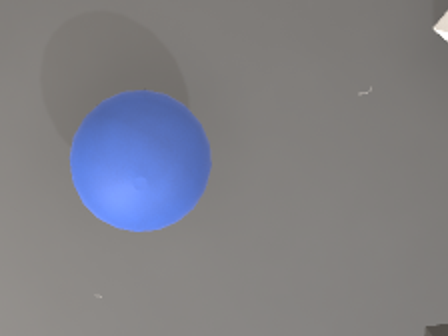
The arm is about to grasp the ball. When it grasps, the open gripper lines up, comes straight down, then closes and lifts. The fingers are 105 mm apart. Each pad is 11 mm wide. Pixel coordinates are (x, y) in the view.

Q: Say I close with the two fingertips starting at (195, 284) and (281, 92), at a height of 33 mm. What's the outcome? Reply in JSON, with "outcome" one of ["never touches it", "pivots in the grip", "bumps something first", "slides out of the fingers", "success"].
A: {"outcome": "never touches it"}
